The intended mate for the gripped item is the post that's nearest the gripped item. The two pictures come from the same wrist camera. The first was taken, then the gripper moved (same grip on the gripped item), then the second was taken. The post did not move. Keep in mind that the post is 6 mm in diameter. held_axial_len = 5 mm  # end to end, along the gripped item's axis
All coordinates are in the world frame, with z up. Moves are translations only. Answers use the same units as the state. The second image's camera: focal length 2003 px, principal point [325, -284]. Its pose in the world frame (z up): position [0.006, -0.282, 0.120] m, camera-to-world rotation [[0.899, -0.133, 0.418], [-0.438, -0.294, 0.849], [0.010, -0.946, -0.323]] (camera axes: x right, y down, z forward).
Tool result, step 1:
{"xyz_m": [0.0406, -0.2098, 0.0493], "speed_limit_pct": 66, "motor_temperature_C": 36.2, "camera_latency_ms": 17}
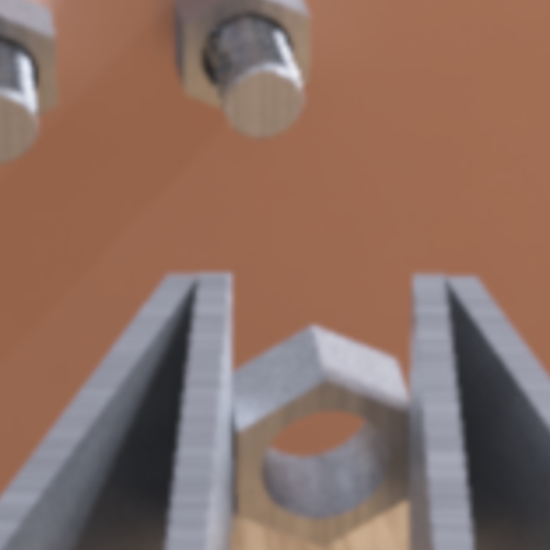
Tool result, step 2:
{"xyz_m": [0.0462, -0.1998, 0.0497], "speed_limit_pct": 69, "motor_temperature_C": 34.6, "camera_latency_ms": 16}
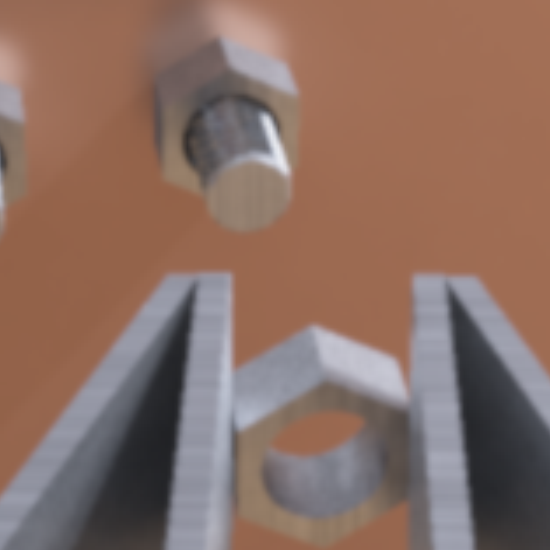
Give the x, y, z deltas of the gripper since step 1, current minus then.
[0.0056, 0.0100, 0.0004]
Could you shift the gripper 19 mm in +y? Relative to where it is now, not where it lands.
[0.0000, 0.0190, 0.0000]
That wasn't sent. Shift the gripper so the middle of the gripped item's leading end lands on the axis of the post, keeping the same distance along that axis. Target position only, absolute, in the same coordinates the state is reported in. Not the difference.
[0.0464, -0.1999, 0.0500]
